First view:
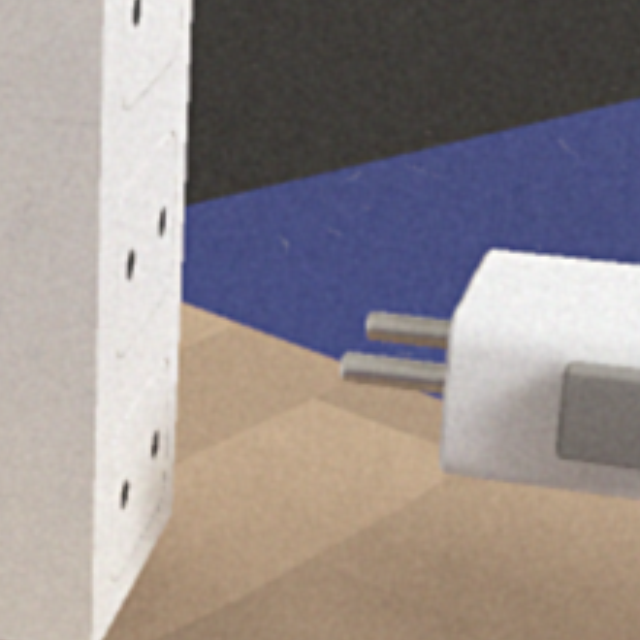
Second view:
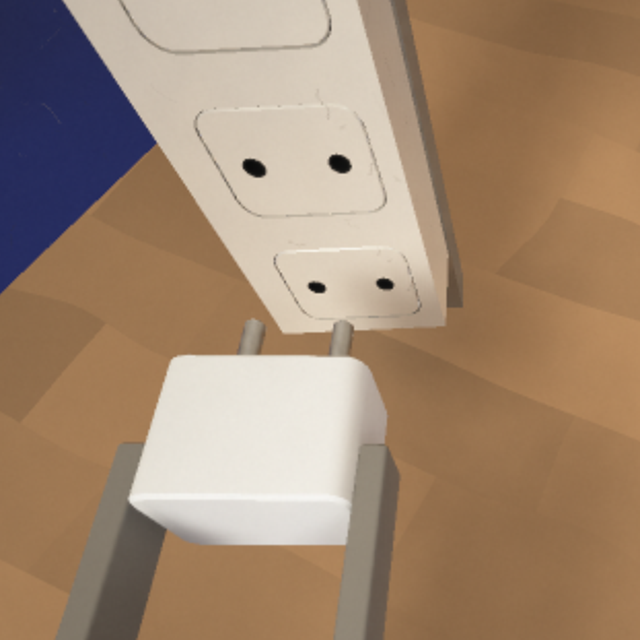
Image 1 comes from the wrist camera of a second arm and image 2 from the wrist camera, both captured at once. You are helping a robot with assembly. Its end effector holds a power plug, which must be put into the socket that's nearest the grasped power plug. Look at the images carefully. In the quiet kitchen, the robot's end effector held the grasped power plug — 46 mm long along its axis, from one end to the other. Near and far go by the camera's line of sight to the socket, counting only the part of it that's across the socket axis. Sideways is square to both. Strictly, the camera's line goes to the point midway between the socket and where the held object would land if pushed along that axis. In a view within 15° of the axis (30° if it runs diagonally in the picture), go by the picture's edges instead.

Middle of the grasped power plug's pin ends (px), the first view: [355, 345]
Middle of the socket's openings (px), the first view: [146, 242]
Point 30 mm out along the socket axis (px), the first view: [338, 265]
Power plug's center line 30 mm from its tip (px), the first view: [553, 369]
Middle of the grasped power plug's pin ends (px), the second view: [300, 324]
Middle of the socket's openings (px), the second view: [297, 166]
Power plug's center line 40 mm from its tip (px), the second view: [266, 494]
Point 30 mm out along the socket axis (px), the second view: [278, 271]
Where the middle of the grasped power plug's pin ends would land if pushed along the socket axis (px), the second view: [317, 211]
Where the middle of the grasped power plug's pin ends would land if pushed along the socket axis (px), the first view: [144, 318]
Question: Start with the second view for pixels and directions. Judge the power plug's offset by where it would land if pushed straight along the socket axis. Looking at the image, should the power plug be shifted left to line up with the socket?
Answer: Yes
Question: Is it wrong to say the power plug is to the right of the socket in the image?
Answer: No
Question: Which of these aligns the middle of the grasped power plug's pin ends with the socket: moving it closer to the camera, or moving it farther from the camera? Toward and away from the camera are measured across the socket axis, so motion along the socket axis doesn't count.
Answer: Closer
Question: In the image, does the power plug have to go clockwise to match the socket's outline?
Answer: No.
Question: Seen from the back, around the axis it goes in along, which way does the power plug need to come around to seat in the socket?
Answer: Counterclockwise
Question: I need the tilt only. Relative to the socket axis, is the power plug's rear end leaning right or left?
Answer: Left
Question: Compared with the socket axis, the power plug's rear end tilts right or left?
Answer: Left
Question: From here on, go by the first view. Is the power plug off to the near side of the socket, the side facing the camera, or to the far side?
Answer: far
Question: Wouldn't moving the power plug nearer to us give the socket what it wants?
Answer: Yes
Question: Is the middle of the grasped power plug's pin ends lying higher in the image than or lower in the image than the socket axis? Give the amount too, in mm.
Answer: Lower, 11.7 mm
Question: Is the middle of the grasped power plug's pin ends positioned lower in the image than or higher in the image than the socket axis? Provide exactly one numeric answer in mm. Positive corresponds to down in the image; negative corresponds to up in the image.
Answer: 11.7
